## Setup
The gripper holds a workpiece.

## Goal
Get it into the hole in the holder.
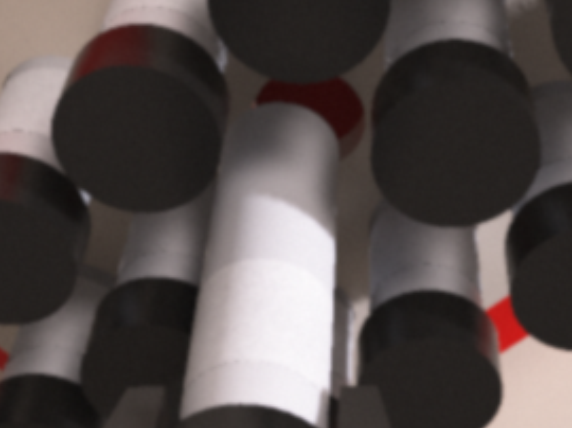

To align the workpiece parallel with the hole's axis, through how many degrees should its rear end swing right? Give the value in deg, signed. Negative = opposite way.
-1
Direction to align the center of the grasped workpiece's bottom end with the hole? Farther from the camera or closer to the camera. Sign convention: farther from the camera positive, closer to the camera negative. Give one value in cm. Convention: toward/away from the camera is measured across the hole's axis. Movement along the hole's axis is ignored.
0.04
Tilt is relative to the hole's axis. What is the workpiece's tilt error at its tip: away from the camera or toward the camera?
The tip is off by 4° toward the camera.
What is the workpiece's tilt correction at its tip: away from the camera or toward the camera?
The tip needs 4° away from the camera.
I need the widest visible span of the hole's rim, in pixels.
115
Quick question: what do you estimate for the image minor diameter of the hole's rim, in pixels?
100
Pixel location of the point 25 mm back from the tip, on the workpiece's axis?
(269, 264)
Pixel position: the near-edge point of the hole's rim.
(314, 68)
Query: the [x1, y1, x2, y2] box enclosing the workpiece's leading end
[229, 104, 333, 190]
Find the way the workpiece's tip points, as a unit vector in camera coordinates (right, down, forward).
[0.02, -0.68, 0.73]
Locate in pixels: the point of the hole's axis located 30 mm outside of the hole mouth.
(297, 239)
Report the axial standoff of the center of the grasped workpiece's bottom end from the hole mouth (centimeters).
0.94
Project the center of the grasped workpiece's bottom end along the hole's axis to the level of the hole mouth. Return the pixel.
(285, 114)
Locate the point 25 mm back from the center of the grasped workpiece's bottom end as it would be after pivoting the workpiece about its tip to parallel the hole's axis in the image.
(268, 254)
